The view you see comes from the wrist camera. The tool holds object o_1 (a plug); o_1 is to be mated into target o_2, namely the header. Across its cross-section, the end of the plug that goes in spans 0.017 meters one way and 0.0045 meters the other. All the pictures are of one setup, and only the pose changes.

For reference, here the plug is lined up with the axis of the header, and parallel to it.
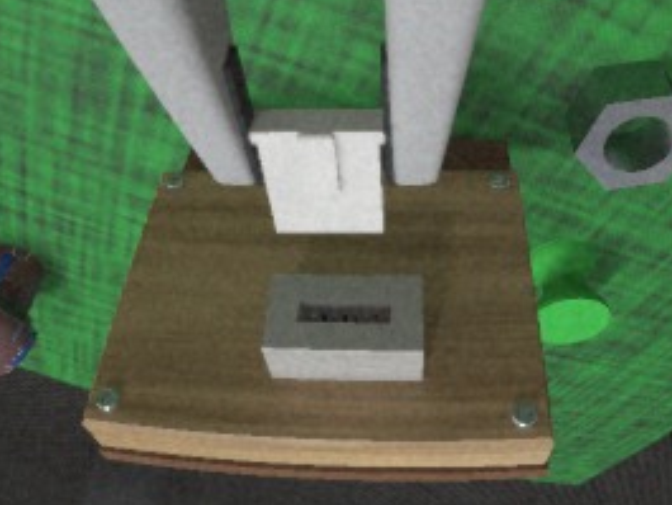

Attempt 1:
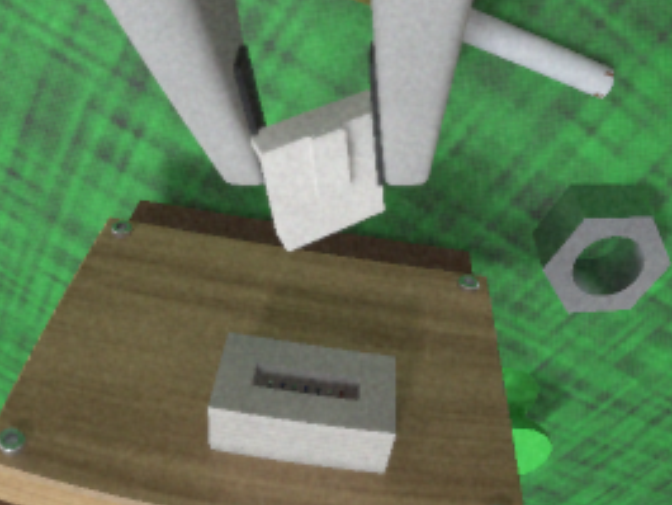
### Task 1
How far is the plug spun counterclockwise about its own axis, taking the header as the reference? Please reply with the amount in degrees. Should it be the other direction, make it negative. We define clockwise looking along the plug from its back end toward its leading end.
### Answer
31
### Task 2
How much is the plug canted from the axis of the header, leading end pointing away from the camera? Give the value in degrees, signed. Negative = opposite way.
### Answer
14
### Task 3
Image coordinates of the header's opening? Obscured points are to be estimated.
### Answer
(307, 381)
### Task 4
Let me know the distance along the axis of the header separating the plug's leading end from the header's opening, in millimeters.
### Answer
22.9 mm
